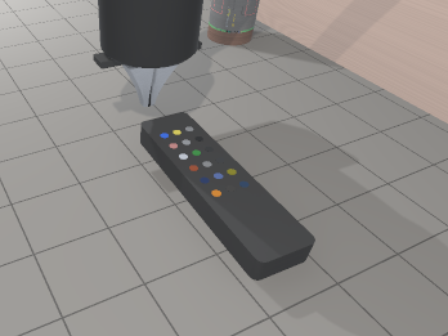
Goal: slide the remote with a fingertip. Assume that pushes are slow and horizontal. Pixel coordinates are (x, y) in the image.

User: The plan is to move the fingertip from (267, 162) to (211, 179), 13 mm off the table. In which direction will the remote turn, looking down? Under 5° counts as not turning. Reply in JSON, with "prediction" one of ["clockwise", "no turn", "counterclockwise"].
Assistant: {"prediction": "no turn"}
